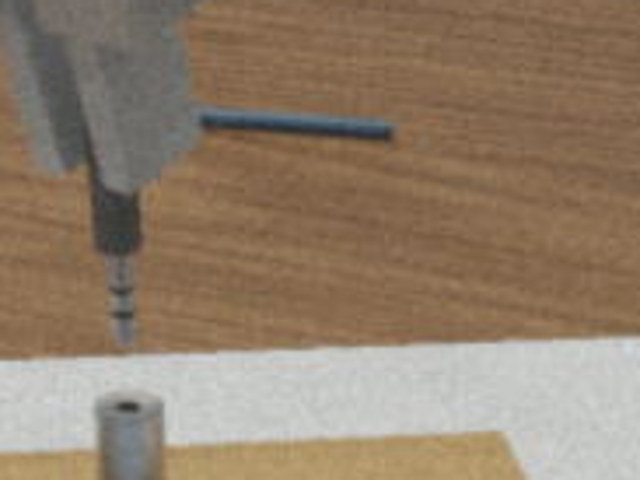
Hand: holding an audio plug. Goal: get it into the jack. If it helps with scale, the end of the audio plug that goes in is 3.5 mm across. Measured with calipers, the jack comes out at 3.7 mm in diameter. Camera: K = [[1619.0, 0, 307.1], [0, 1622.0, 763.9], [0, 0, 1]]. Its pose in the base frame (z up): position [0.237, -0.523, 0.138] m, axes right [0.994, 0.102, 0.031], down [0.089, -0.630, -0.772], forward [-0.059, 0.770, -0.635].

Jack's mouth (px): (129, 406)
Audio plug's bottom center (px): (126, 341)
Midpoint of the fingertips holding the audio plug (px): (120, 155)
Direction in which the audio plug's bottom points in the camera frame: [0.00, 0.76, 0.65]

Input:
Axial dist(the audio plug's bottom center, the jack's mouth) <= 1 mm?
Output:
No
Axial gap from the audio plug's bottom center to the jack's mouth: 10.1 mm
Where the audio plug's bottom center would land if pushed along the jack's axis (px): (129, 406)
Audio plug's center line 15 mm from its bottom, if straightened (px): (121, 238)

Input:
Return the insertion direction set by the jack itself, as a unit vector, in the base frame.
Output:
[0.00, 0.00, -1.00]

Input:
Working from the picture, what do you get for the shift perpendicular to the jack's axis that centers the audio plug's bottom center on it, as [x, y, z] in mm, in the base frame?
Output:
[0.0, 0.0, 0.0]

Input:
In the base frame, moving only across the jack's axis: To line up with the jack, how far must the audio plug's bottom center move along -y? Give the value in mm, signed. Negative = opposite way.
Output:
0.0
